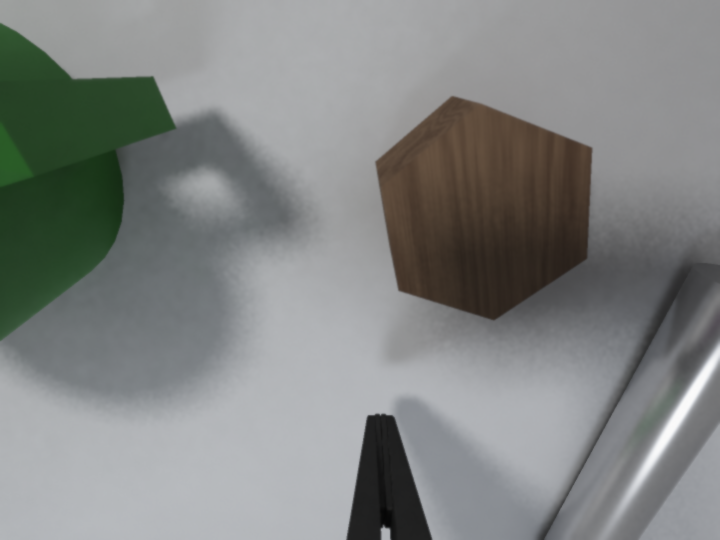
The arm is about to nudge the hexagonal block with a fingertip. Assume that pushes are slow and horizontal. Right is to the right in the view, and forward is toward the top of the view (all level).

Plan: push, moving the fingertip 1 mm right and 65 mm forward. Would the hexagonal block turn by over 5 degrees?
Yes

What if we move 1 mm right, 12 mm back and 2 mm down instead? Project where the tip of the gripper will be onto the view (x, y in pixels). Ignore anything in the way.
(382, 445)

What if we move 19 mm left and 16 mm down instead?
(325, 390)

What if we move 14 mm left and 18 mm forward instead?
(335, 380)

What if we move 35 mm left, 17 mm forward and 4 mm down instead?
(271, 376)
